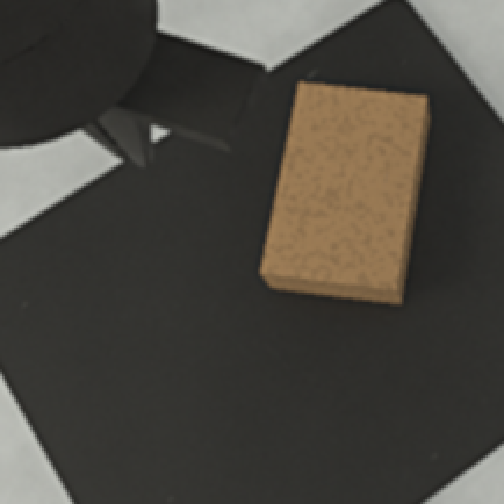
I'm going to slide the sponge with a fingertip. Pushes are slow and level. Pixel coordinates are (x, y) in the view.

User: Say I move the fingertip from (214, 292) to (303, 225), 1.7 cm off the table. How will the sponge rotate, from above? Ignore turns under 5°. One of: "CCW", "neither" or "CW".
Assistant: CCW
